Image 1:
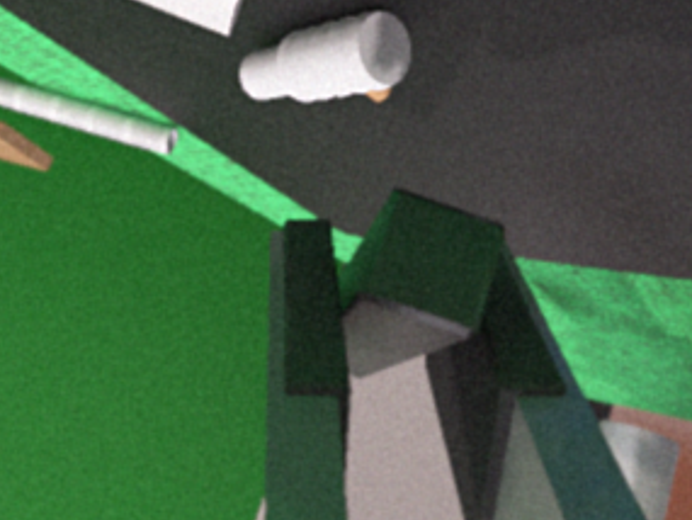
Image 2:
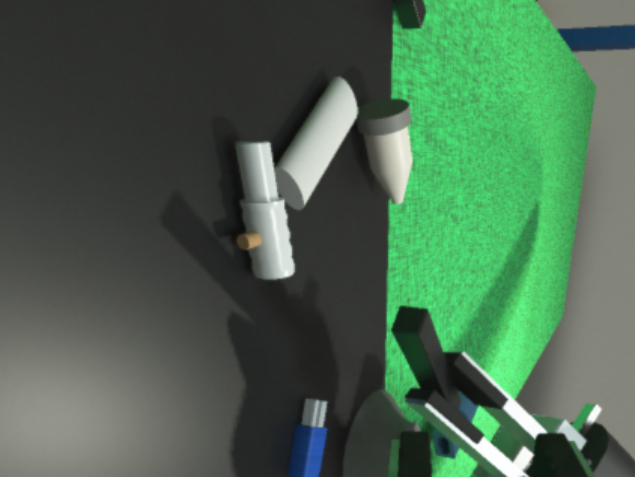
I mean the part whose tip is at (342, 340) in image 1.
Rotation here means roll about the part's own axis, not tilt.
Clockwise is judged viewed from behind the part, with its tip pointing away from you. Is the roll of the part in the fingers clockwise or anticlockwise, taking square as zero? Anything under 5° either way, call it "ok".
clockwise
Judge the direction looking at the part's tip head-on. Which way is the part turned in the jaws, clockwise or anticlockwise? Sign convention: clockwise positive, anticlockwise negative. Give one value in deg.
-19
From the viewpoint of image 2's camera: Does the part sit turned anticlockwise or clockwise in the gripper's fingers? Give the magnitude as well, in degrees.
anticlockwise, 19°
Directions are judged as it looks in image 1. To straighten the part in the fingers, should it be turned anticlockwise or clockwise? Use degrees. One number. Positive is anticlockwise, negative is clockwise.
19
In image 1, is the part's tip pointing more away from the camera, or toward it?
away
